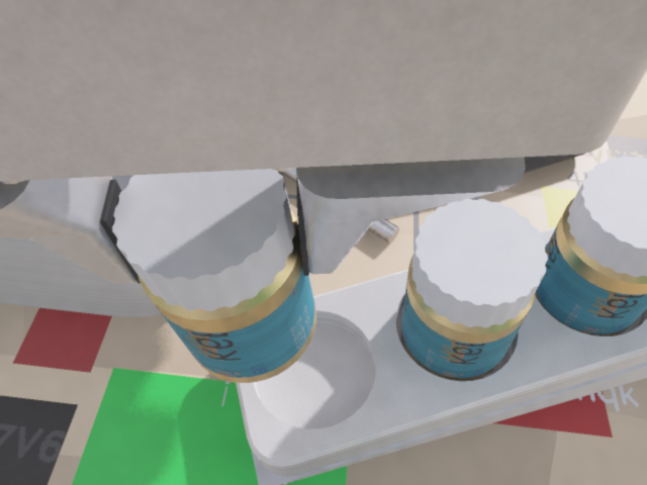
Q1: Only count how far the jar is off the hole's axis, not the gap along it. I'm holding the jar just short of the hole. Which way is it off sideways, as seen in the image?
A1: Left.
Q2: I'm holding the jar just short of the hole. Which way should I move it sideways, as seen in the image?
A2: Right.
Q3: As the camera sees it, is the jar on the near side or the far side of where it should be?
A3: the far side
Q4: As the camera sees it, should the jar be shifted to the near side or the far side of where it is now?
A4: the near side
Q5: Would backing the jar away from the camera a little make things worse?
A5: Yes
